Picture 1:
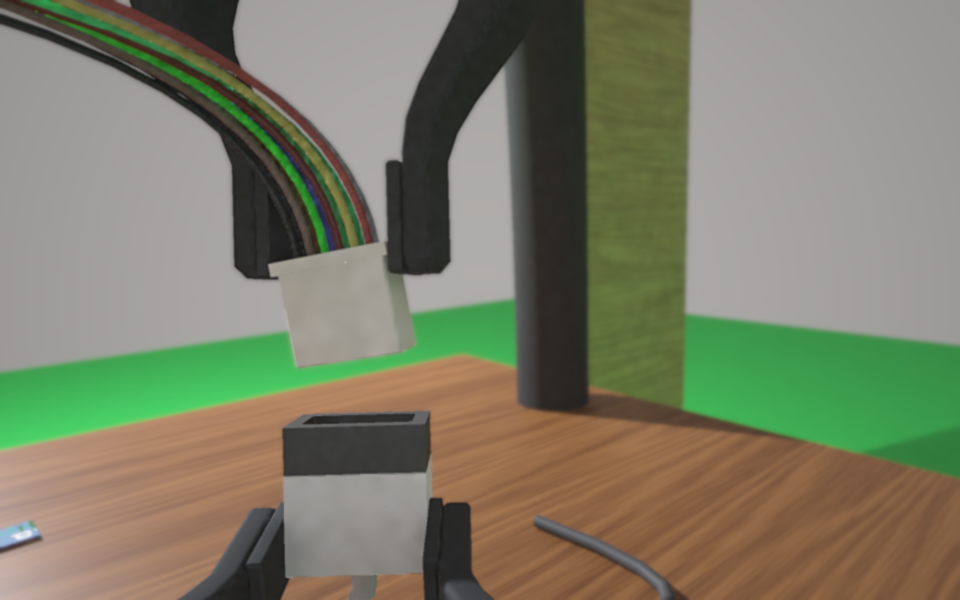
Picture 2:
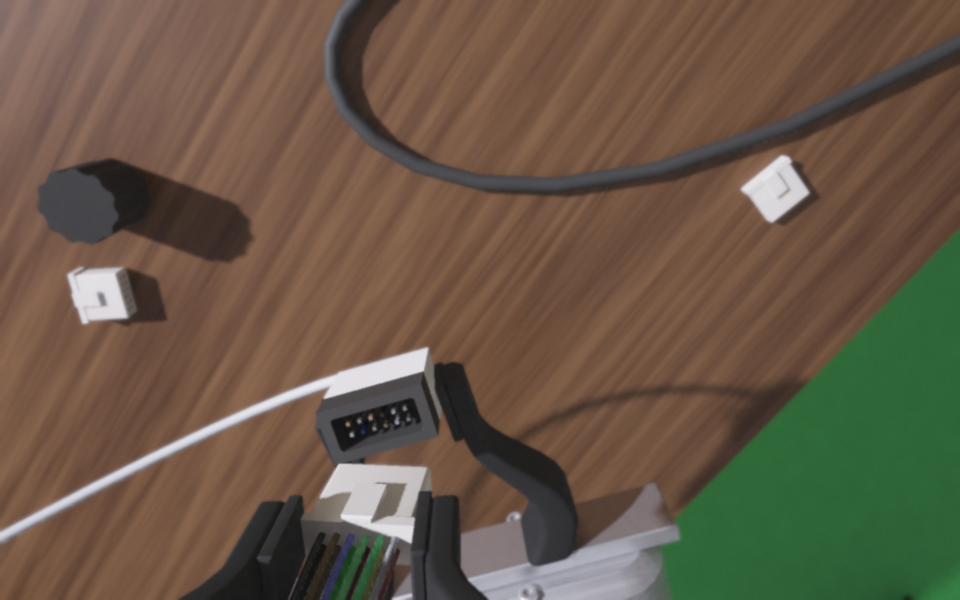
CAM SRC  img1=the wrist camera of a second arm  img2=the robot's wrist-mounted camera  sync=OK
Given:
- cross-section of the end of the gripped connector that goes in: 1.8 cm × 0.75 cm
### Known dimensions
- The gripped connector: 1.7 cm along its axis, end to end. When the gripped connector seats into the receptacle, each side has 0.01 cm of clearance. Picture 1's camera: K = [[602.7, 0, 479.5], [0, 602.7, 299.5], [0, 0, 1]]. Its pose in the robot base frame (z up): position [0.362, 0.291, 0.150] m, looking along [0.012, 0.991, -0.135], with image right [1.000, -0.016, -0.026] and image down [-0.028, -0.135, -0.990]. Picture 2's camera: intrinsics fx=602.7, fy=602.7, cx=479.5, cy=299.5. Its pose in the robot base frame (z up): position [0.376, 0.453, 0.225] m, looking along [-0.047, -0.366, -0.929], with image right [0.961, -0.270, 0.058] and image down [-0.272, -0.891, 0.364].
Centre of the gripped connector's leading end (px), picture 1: (357, 357)
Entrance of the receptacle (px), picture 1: (360, 418)
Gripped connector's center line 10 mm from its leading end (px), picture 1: (345, 295)
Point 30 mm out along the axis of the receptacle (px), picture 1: (356, 242)
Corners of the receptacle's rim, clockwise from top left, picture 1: (300, 424), (312, 416), (416, 413), (411, 421)
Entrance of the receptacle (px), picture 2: (377, 425)
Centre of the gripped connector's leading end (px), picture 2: (385, 481)
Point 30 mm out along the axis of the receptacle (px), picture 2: (350, 507)
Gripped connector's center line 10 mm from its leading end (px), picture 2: (370, 515)
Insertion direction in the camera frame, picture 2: [-0.02, -0.24, 0.97]
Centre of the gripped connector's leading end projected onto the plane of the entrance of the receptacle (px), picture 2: (392, 453)
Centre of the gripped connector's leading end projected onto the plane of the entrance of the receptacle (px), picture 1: (358, 427)

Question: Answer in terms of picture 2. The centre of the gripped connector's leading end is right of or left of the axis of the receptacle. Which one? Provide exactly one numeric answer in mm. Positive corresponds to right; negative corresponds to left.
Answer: 4.6

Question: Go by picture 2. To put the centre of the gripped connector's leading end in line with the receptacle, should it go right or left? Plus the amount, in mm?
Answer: 4.6 mm left

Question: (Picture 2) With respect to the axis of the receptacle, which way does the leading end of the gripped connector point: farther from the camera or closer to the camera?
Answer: Closer

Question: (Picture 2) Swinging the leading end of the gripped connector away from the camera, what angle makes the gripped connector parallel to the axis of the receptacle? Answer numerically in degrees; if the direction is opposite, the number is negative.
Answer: 8

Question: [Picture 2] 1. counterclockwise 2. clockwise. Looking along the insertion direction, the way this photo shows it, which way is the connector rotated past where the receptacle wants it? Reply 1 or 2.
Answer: 2

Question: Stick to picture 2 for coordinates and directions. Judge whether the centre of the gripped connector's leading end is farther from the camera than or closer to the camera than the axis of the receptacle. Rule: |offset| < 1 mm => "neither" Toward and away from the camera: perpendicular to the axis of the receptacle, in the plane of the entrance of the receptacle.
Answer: Farther

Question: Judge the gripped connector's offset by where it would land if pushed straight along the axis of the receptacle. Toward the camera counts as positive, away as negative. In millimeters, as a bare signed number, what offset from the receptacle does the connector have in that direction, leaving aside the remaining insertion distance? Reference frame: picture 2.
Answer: -5.4

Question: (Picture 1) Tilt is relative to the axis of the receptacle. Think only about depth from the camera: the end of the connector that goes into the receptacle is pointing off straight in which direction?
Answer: Away from the camera
